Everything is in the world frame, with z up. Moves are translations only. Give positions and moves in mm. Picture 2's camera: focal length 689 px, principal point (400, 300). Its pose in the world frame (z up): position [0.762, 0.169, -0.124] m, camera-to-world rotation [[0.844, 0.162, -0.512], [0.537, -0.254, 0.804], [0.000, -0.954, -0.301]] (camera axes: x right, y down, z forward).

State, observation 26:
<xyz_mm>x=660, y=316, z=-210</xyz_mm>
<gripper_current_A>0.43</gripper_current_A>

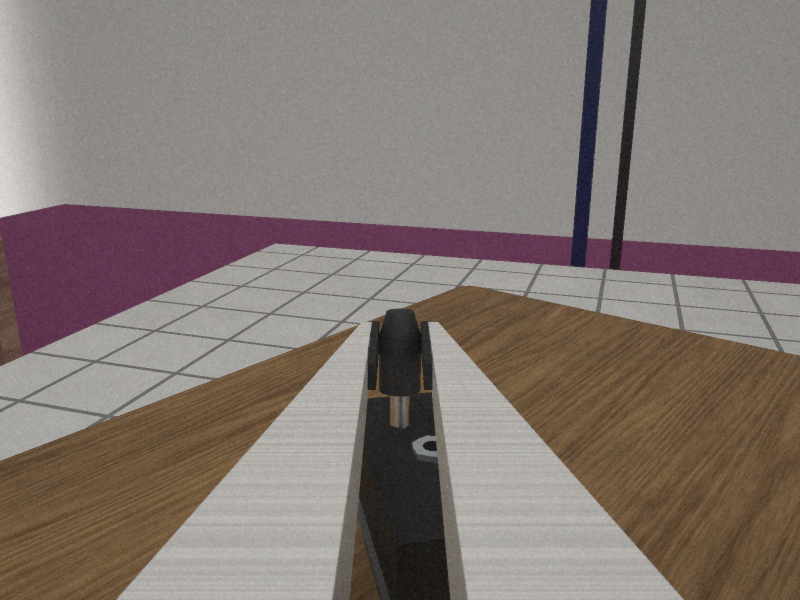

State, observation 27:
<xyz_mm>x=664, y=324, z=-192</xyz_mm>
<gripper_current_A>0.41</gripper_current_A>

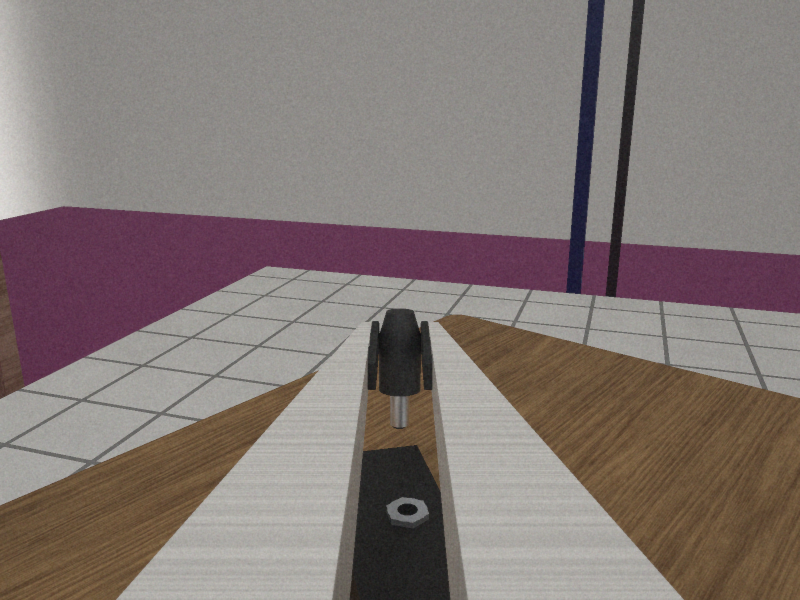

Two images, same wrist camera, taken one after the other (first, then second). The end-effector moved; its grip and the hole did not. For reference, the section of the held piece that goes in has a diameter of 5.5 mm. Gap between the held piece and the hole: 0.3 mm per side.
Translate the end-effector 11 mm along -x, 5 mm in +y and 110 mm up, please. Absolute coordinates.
x=653, y=329, z=-82
